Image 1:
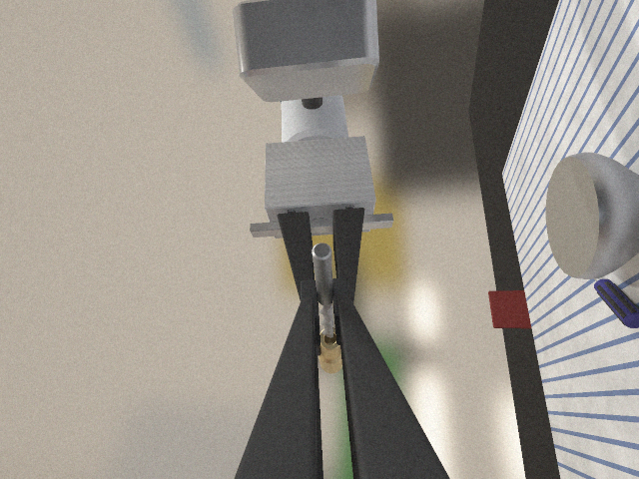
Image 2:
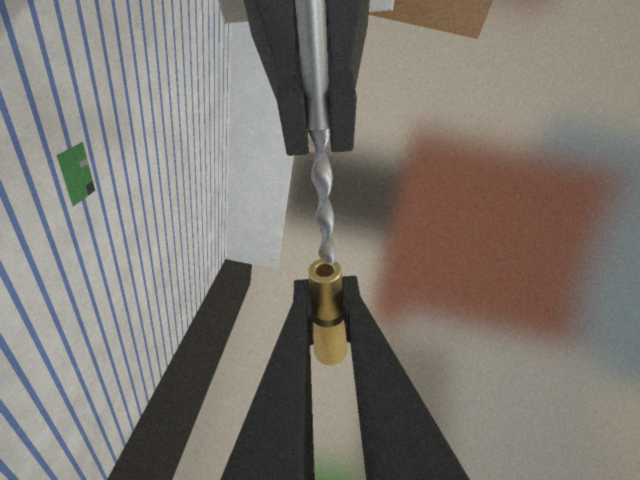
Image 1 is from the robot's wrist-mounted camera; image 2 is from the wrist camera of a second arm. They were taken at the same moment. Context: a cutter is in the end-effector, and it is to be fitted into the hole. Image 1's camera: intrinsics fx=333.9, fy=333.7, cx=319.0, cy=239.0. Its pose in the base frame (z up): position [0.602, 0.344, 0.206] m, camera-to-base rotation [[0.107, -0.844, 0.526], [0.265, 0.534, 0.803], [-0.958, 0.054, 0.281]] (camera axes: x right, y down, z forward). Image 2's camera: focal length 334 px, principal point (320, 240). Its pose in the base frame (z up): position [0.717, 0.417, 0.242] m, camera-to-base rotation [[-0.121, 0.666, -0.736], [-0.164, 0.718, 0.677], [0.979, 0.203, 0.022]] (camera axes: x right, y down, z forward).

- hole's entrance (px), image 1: (330, 338)
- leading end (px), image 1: (327, 333)
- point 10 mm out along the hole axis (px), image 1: (330, 331)
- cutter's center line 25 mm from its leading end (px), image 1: (326, 315)
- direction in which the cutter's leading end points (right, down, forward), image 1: [0.04, 0.53, 0.85]
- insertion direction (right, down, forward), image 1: [0.04, 0.53, 0.85]
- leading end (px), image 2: (327, 259)
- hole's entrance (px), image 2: (324, 269)
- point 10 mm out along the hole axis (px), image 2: (322, 246)
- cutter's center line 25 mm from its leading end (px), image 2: (322, 190)
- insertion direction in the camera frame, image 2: [0.06, 0.75, 0.66]
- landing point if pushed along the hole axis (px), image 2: (327, 270)
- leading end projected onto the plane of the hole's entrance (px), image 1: (328, 337)
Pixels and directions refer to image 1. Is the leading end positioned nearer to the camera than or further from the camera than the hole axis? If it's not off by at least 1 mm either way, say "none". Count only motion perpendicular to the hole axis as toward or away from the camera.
none
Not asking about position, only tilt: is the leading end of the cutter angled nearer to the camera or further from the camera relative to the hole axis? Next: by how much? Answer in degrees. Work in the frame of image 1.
0°
